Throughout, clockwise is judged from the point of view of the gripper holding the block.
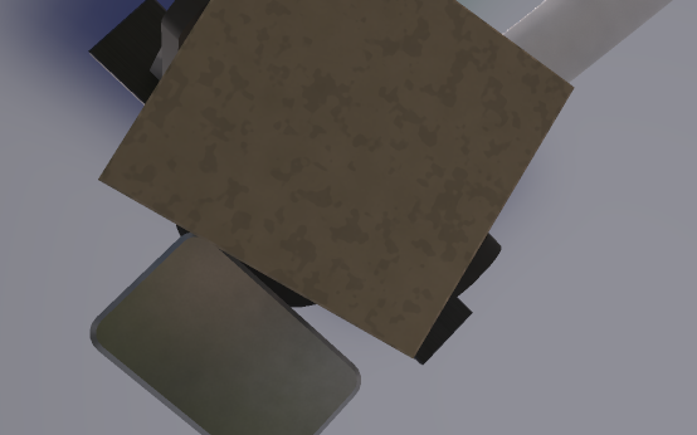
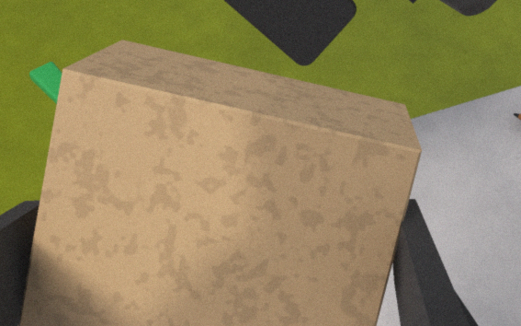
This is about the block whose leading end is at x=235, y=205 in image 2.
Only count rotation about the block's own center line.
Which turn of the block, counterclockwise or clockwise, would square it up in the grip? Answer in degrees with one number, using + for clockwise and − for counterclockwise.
-13.4
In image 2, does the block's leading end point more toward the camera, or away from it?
Away
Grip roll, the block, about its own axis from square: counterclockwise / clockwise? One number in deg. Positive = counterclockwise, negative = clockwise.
-13.4
